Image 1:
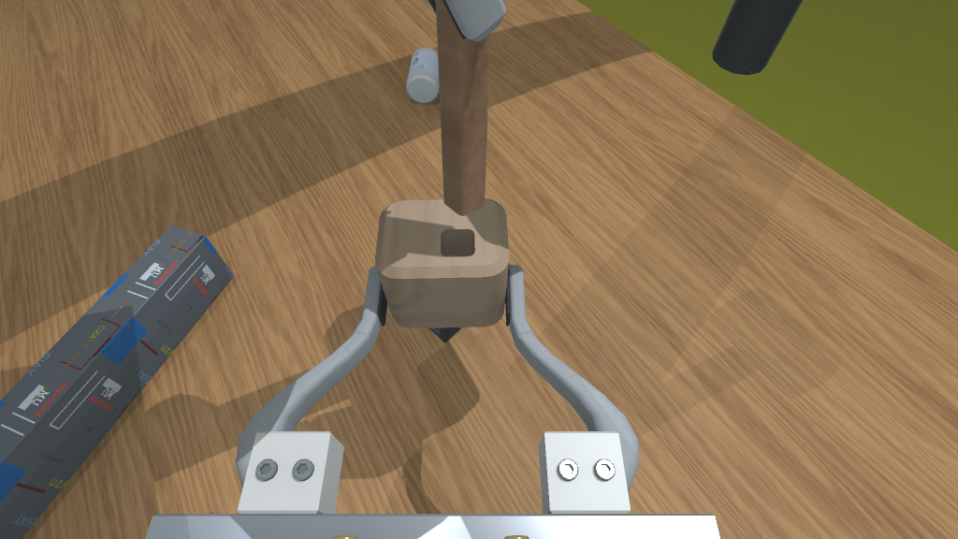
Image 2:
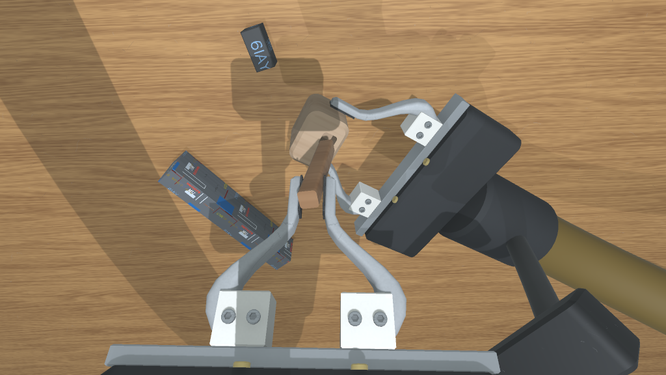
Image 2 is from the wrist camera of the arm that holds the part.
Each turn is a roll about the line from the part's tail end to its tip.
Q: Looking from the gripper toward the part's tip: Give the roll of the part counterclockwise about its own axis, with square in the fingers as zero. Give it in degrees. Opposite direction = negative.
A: 10
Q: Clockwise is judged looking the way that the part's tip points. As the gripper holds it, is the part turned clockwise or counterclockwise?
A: counterclockwise
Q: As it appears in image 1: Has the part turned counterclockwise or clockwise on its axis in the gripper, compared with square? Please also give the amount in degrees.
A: 10 degrees counterclockwise
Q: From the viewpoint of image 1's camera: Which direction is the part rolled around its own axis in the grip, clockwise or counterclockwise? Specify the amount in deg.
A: 10 degrees counterclockwise
